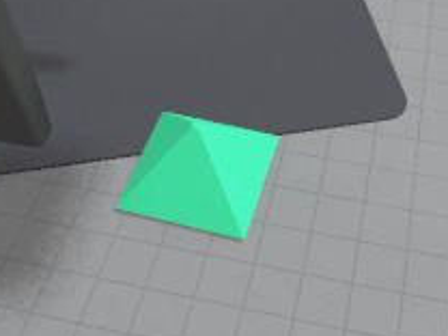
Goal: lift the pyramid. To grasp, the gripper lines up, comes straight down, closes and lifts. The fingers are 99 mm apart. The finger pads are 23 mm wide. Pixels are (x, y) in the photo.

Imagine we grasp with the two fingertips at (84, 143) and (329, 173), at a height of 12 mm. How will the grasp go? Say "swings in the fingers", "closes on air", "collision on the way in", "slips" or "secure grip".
slips
